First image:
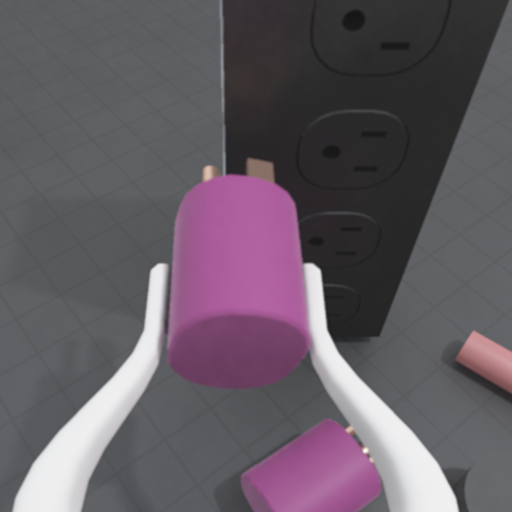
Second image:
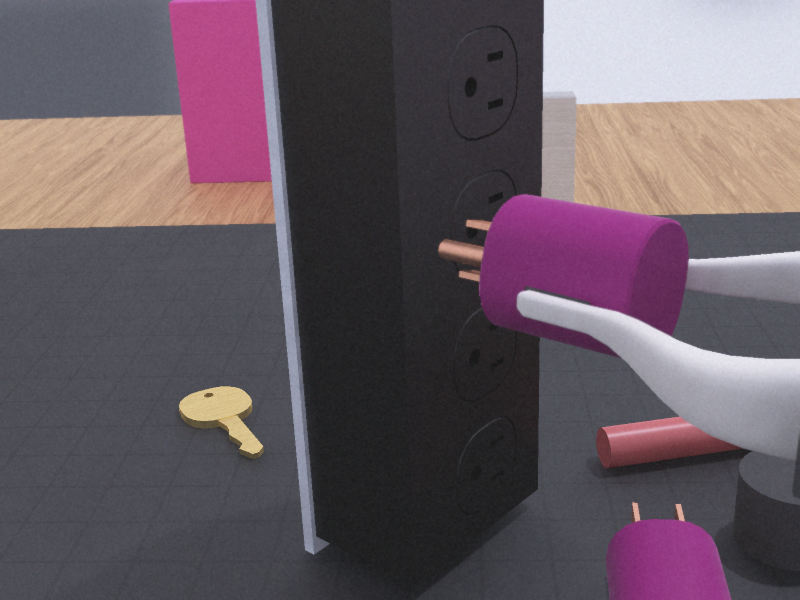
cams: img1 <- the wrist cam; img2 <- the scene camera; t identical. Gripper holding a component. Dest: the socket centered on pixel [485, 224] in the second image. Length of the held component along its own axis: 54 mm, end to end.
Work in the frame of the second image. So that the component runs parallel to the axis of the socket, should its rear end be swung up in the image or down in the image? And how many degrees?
down, 1 degree
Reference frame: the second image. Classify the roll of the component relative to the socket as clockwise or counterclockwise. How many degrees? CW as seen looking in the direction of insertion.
clockwise, 16 degrees
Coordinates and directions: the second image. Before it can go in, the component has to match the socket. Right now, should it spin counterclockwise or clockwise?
counterclockwise
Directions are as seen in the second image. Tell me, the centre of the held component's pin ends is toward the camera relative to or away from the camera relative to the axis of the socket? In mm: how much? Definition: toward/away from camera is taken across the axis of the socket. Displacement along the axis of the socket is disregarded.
toward, 33.4 mm
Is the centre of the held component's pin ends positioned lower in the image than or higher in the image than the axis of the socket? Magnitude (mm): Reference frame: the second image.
lower, 7.8 mm
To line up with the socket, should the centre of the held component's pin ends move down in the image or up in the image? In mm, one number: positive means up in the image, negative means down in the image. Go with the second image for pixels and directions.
7.8
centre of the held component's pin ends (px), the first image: (233, 176)
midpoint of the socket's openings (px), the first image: (351, 152)
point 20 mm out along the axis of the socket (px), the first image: (360, 202)
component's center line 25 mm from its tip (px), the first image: (235, 248)
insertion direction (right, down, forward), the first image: [0.00, -0.81, 0.59]
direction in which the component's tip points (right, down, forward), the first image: [-0.02, -0.80, 0.60]
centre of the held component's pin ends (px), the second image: (457, 248)
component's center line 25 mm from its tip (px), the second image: (544, 267)
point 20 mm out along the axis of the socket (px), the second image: (545, 237)
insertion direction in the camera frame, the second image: [-0.76, -0.22, 0.61]
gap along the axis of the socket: 16.1 mm
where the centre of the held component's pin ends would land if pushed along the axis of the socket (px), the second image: (406, 236)
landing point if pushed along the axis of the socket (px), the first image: (233, 136)
